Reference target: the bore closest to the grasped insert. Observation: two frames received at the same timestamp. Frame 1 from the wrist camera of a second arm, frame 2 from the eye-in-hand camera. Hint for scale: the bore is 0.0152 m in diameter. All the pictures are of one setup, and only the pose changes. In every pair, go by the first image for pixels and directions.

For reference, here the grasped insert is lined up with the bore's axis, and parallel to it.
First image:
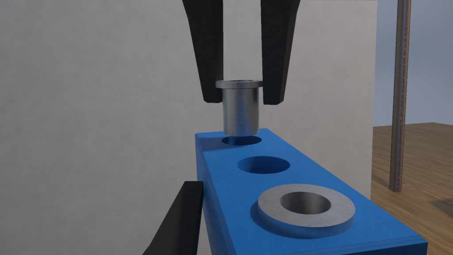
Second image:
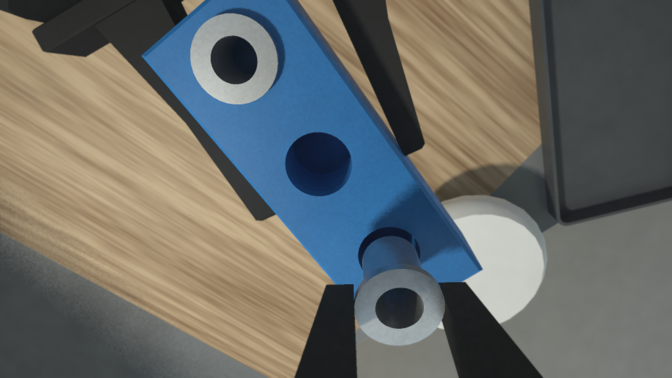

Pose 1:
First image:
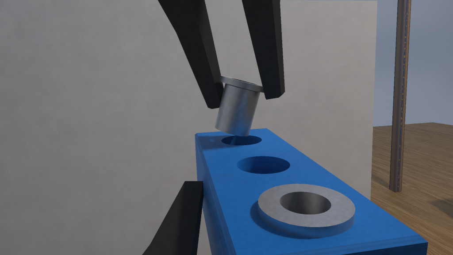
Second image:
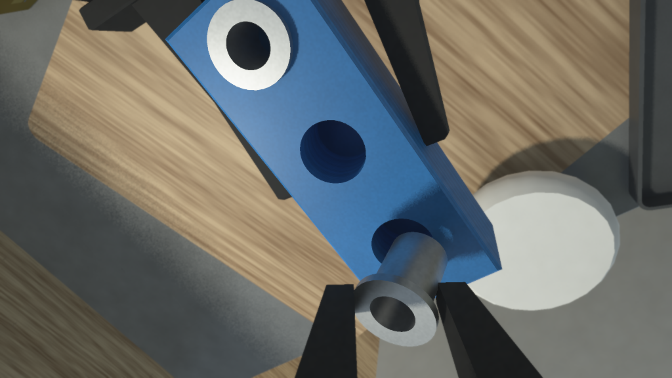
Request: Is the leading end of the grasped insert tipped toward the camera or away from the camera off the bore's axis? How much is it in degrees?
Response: toward, 1°
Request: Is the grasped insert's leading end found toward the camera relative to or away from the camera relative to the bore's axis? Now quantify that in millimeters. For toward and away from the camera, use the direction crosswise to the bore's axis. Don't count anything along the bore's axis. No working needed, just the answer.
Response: away, 1.7 mm
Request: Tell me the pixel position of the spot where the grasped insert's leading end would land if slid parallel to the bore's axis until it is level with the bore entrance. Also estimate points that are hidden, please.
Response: (232, 139)

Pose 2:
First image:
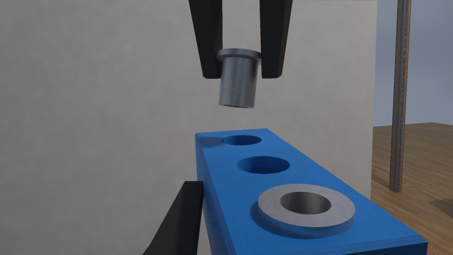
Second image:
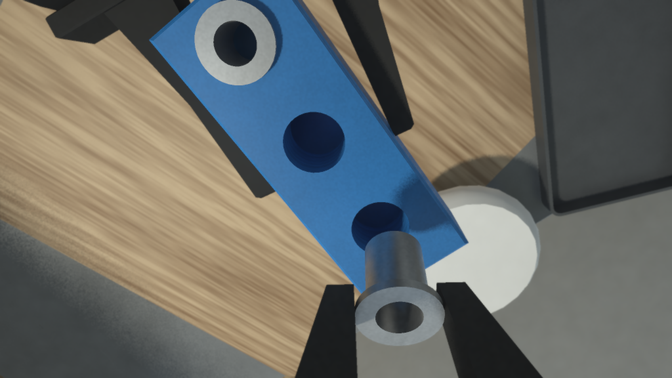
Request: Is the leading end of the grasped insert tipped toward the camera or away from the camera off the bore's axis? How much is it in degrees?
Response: toward, 13°
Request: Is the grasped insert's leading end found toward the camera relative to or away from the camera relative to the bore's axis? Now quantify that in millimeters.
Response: away, 1.0 mm
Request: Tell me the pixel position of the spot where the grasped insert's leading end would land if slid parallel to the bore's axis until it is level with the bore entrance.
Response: (236, 139)

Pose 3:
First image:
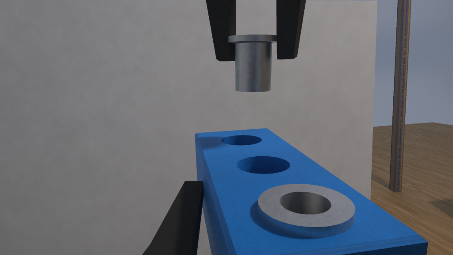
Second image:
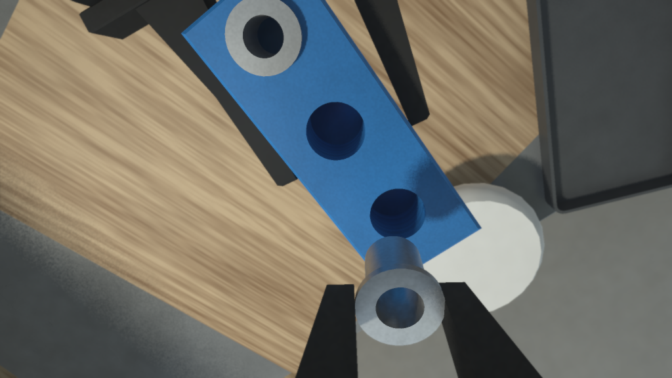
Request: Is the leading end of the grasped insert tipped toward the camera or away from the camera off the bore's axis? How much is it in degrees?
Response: away, 1°
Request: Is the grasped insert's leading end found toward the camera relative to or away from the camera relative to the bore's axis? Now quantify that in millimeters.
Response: away, 2.7 mm
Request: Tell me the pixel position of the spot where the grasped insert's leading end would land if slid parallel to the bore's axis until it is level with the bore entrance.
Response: (253, 137)

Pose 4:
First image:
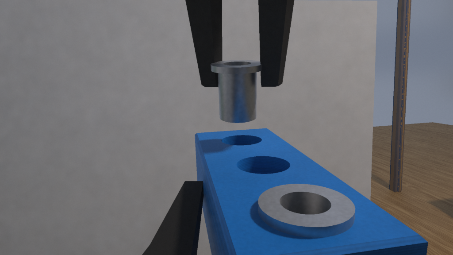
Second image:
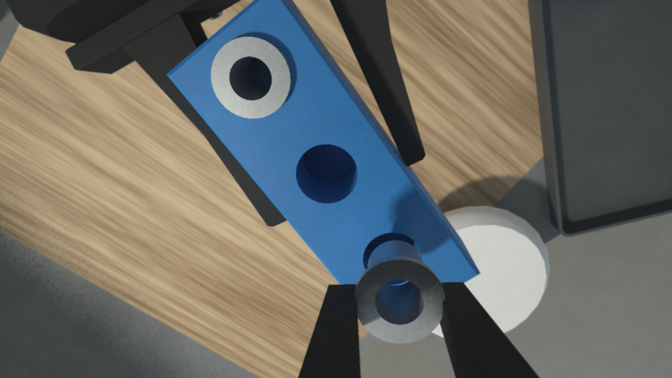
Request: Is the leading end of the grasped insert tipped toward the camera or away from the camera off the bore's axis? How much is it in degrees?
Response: away, 8°
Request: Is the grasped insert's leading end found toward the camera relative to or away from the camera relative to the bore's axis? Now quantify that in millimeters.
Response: toward, 2.5 mm
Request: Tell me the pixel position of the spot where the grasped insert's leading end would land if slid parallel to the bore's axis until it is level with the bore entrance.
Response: (238, 141)

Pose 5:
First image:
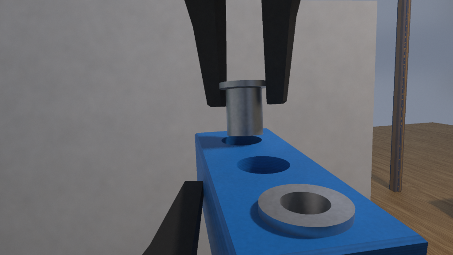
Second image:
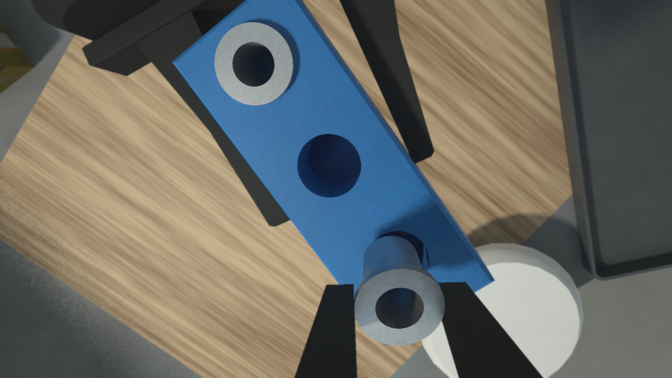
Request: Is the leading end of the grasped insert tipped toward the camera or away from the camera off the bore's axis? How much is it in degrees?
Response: toward, 9°
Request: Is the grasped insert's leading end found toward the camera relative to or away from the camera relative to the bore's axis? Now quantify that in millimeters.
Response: toward, 1.5 mm
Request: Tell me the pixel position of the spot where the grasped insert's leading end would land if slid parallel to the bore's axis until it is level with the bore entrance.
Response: (245, 140)
